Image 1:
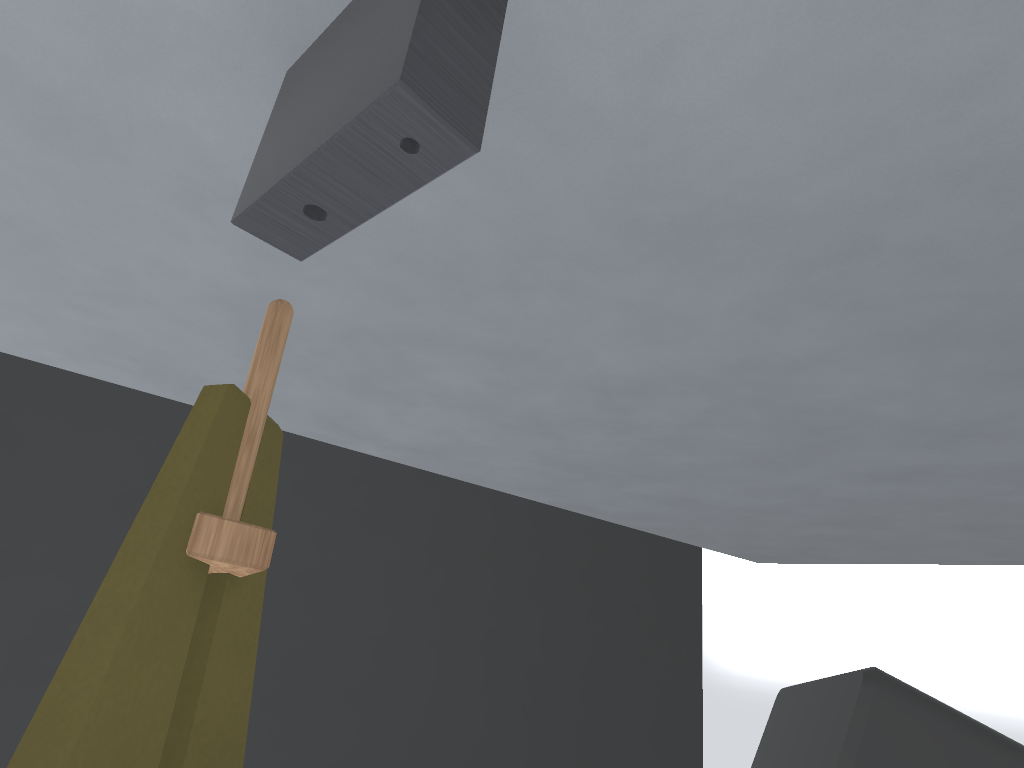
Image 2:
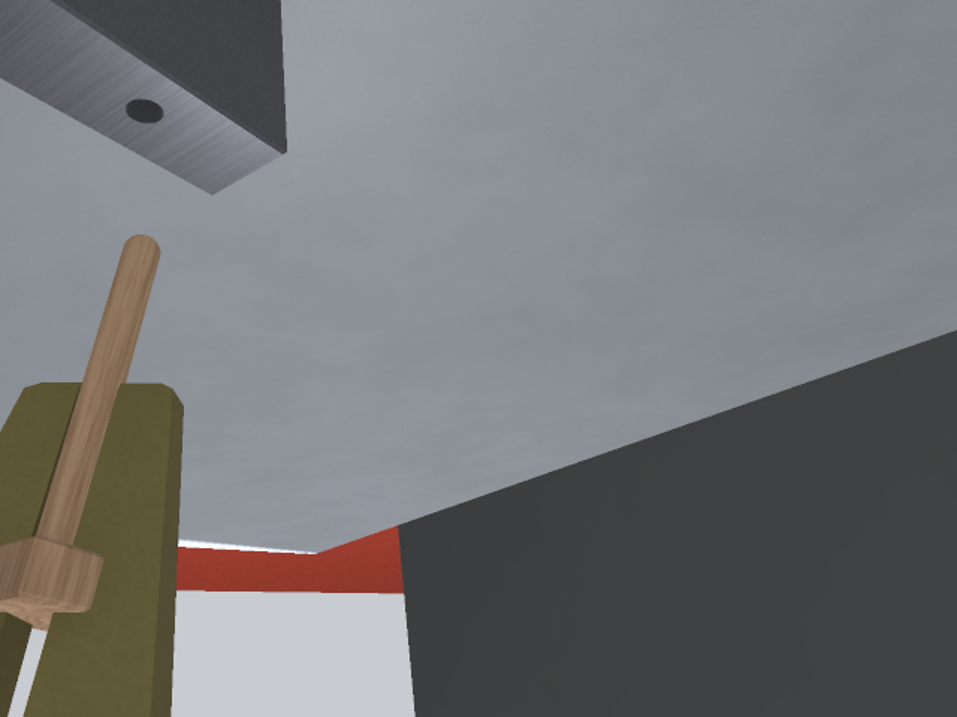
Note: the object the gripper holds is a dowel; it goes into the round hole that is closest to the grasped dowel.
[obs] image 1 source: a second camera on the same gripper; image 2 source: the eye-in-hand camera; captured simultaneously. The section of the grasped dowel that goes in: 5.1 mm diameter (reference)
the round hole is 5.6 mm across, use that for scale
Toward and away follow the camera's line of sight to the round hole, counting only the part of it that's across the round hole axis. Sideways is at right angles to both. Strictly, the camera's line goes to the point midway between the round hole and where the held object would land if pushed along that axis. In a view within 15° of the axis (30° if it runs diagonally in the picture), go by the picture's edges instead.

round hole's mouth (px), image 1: (315, 212)
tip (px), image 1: (283, 302)
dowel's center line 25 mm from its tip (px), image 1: (253, 407)
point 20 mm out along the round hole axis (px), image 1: (291, 290)
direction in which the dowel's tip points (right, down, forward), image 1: [0.01, -0.85, 0.52]
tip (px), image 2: (145, 238)
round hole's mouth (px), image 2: (144, 111)
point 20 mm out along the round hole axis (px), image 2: (139, 219)
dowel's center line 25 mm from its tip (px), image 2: (103, 387)
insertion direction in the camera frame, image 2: [-0.13, -0.91, 0.40]
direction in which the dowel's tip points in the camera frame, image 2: [0.01, -0.85, 0.52]
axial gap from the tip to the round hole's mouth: 23 mm
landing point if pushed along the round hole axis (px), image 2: (150, 117)
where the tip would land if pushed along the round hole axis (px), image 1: (310, 214)
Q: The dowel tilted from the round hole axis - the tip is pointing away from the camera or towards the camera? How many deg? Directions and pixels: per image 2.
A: 4° away
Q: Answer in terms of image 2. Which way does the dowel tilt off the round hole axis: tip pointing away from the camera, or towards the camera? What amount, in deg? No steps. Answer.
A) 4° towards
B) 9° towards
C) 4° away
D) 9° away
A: C
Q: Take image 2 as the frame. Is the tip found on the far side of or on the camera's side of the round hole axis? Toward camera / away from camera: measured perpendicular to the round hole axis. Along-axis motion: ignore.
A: far side
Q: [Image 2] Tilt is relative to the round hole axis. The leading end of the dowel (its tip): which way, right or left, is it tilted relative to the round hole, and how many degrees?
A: Right, 10°
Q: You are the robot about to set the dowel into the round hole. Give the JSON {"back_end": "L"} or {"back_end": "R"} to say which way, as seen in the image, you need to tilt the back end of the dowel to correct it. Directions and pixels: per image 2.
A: {"back_end": "R"}
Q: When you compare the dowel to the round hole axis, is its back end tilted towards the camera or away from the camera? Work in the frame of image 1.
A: towards
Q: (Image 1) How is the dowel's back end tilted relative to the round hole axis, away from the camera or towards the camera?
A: towards
